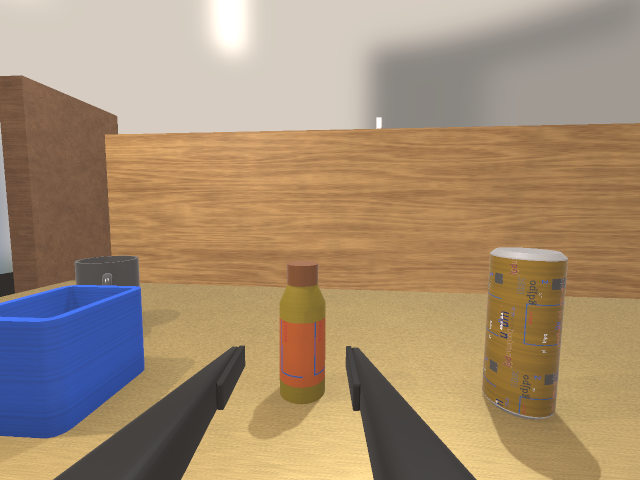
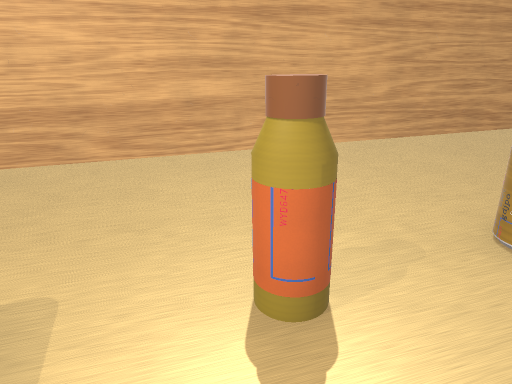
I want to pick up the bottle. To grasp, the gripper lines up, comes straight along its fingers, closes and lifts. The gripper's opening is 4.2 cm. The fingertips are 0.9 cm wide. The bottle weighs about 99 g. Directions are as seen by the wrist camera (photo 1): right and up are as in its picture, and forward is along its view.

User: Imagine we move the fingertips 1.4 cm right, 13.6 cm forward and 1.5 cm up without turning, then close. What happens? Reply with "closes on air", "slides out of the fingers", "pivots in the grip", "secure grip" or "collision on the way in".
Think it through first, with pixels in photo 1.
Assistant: Open fingertips: (301, 277) and (348, 278)
Their height above the table: 10.7 cm
Way in: a finger hits the bottle at (299, 275).
Answer: collision on the way in
